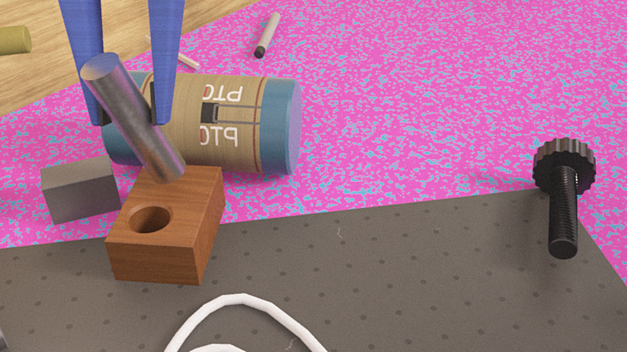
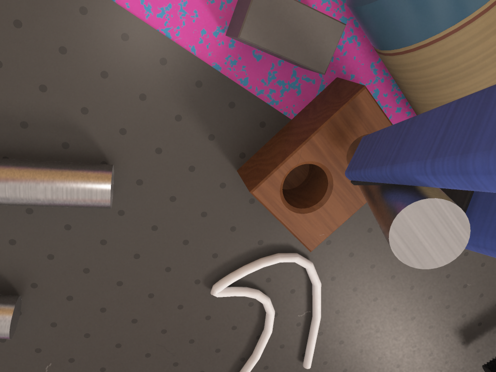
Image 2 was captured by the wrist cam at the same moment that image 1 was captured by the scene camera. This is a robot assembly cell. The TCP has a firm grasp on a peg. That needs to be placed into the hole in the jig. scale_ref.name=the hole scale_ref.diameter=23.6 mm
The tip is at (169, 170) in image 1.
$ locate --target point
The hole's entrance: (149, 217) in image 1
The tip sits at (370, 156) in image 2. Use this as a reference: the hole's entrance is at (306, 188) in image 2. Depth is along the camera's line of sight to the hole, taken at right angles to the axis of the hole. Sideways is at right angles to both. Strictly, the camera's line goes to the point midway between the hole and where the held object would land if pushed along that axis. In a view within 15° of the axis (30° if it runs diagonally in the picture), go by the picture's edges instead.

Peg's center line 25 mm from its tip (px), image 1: (150, 142)
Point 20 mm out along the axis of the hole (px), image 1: (142, 189)
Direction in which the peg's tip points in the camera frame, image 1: [0.27, 0.64, 0.72]
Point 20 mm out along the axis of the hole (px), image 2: (322, 204)
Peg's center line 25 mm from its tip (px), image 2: (382, 172)
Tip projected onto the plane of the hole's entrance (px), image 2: (360, 150)
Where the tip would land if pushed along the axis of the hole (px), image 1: (171, 183)
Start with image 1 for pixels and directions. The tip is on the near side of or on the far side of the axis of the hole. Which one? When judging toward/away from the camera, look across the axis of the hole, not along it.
Far side
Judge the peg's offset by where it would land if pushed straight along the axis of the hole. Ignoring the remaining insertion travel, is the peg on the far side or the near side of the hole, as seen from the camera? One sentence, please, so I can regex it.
It is on the far side.
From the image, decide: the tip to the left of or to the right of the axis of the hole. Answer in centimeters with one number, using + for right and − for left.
1.7
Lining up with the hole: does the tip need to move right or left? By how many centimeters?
Left, 1.7 cm
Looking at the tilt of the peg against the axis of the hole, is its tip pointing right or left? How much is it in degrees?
Right, 17.2 degrees
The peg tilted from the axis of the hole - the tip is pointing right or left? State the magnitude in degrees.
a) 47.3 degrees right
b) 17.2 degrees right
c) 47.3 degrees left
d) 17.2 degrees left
b
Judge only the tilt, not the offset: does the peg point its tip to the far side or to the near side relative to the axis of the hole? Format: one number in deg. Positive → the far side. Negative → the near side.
5.2
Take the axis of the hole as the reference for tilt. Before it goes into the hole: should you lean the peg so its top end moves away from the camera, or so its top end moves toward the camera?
away
